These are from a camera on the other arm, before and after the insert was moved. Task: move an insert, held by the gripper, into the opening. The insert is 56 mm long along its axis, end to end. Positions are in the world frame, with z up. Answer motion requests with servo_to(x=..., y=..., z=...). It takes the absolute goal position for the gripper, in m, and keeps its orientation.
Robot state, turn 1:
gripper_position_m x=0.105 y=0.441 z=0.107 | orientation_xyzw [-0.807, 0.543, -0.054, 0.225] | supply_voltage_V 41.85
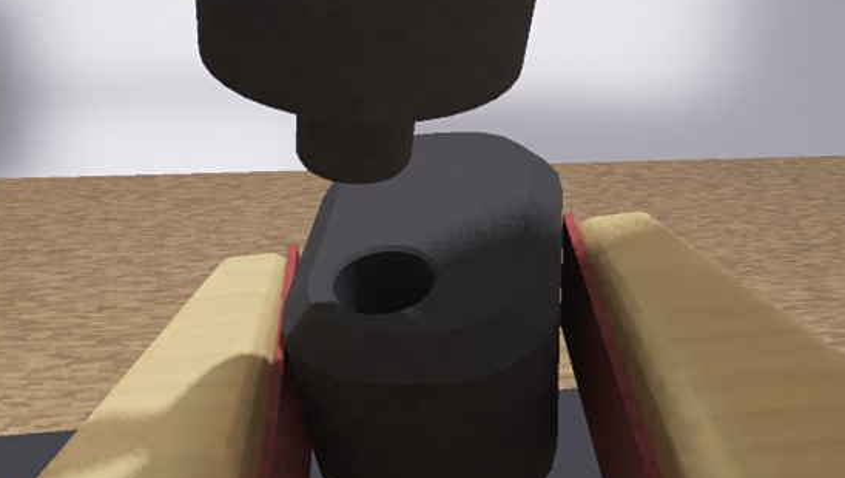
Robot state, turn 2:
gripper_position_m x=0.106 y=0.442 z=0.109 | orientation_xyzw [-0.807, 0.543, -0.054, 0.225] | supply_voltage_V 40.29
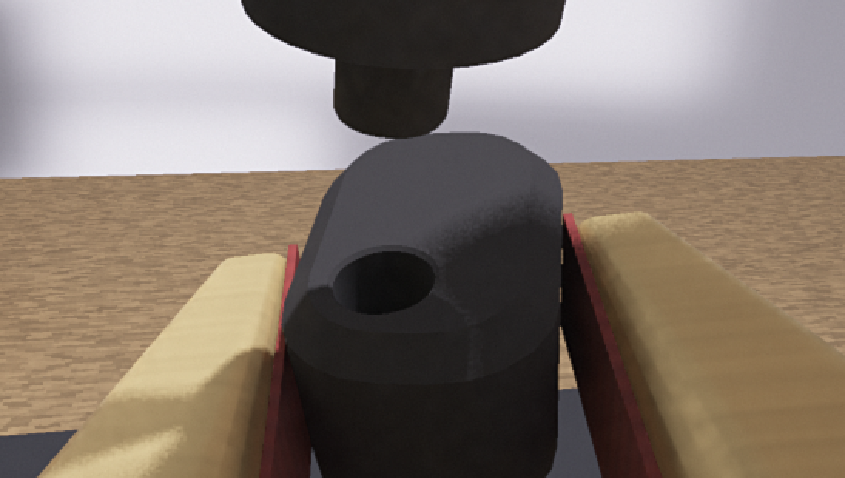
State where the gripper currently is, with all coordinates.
x=0.106 y=0.442 z=0.109
